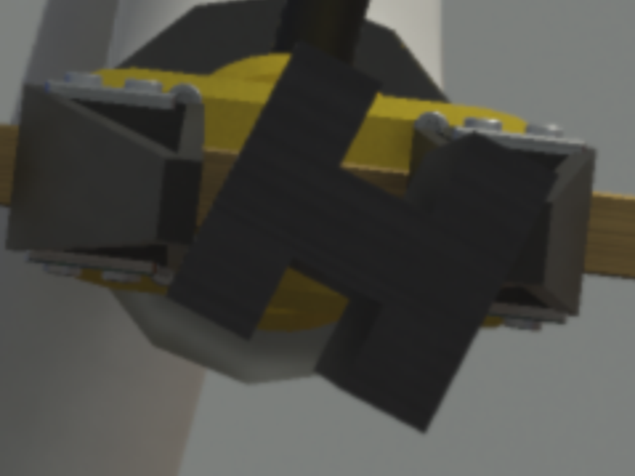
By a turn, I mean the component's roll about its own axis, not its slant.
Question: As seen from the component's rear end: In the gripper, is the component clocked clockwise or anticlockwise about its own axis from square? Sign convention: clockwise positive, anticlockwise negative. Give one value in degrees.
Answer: -21
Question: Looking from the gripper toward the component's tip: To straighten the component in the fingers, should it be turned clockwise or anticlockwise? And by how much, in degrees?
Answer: Clockwise, 21 deg
